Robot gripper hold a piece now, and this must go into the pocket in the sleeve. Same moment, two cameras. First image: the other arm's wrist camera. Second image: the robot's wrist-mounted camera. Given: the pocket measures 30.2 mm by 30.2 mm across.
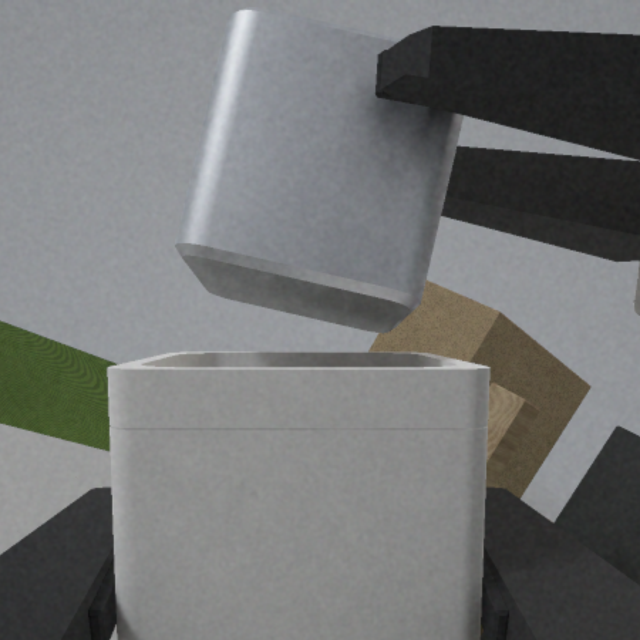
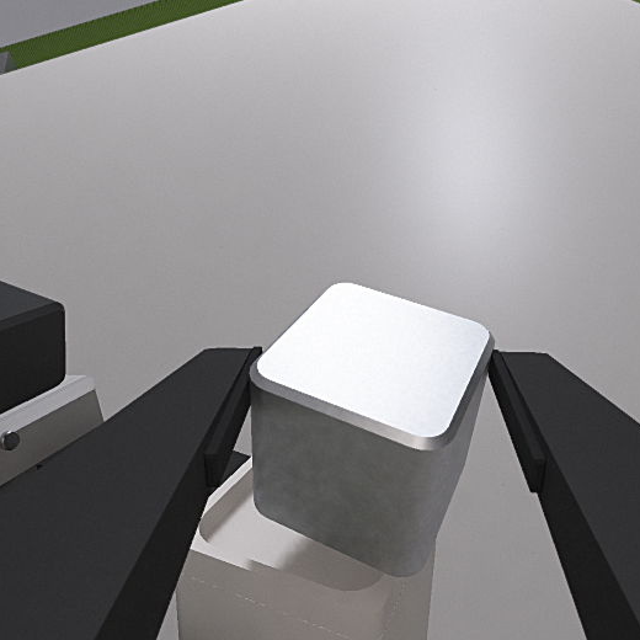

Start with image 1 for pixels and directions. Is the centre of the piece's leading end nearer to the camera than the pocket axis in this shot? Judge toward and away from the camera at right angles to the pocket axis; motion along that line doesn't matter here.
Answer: no
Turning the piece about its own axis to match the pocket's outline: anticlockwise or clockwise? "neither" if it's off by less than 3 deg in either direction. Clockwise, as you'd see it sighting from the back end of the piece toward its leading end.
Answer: neither
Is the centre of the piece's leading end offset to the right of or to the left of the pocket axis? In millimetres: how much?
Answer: left, 0.2 mm
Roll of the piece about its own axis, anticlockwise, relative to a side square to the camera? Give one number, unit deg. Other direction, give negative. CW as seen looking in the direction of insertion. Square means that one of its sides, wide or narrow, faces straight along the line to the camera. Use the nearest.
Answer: -3
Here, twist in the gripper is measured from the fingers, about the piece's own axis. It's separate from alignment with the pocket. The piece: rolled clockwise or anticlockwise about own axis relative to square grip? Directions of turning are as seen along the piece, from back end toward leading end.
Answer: clockwise
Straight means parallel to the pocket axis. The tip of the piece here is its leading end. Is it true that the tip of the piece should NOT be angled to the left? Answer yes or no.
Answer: yes
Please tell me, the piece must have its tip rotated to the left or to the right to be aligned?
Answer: To the right.
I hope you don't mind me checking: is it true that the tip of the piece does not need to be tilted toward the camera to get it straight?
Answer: Yes
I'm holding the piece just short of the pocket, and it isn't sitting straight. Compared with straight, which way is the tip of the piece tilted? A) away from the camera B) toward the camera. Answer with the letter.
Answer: B
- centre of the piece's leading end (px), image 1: [296, 299]
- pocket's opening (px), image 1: [298, 358]
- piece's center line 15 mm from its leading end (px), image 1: [324, 178]
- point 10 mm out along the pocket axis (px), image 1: [298, 265]
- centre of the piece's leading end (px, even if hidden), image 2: [364, 479]
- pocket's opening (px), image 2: [318, 503]
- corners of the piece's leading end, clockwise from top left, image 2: [330, 403], [462, 454], [411, 582], [252, 508]
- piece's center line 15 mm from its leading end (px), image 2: [373, 409]
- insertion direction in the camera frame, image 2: [-0.05, 0.95, 0.30]
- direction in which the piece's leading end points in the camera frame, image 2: [-0.08, 0.84, 0.54]
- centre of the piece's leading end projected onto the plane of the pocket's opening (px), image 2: [362, 515]
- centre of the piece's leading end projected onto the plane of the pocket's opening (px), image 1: [296, 355]
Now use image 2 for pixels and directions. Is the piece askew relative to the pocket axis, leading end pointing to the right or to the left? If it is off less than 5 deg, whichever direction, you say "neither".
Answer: neither
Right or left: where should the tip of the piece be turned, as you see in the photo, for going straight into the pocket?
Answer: right
